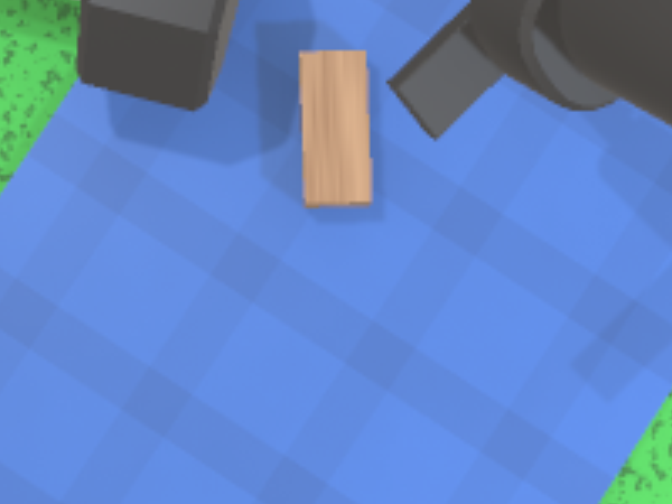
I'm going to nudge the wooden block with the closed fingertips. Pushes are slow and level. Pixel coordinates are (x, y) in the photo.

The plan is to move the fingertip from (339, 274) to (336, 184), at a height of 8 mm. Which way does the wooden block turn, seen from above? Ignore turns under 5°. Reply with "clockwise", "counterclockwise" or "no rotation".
no rotation
